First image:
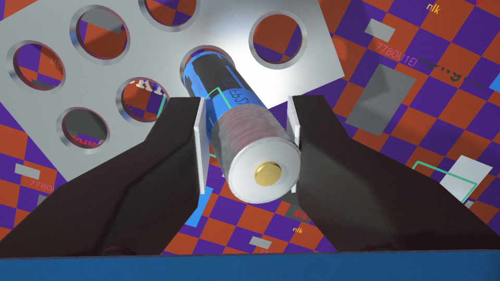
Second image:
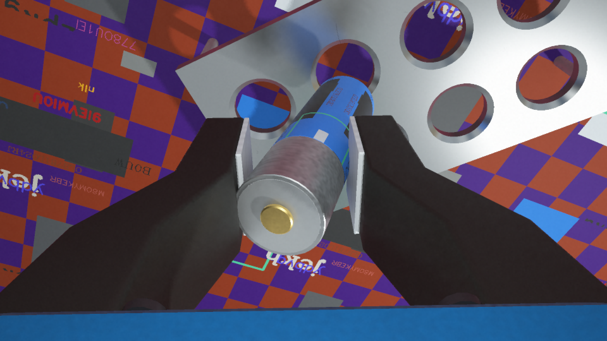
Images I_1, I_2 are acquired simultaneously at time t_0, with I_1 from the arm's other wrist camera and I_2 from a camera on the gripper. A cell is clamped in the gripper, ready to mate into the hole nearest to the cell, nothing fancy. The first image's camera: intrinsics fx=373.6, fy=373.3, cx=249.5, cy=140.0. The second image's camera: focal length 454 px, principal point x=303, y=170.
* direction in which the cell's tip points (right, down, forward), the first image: [-0.31, -0.50, 0.81]
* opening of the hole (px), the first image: x=208, y=73
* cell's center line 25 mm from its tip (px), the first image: x=223, y=101
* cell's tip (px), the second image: x=343, y=105
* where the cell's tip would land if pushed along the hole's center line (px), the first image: x=212, y=63
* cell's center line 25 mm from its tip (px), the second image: x=326, y=134
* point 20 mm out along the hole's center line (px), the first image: x=204, y=88
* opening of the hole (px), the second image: x=345, y=74

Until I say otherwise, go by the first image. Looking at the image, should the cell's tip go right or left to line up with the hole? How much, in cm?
left, 0.1 cm

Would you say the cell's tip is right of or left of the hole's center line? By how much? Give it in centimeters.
right, 0.1 cm

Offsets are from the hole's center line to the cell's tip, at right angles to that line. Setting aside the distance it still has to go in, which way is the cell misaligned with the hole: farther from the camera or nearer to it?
Nearer
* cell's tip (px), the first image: x=208, y=75
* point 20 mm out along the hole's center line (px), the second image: x=351, y=95
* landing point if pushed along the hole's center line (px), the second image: x=339, y=85

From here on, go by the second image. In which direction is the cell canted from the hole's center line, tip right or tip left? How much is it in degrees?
right, 15 degrees
